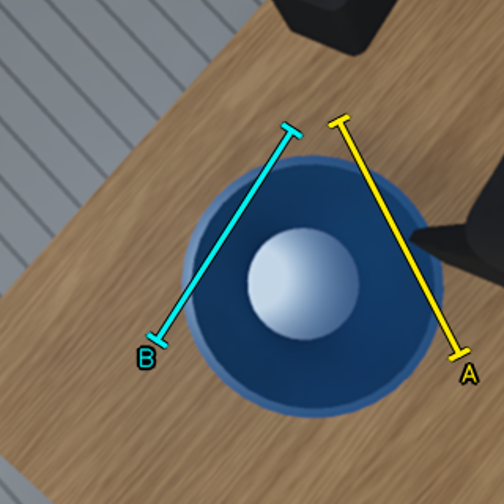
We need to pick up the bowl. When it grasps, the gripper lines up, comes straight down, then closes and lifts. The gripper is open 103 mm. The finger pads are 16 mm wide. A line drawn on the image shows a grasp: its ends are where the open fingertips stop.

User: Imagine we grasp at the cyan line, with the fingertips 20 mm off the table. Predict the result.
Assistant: It slips out as the fingers close.
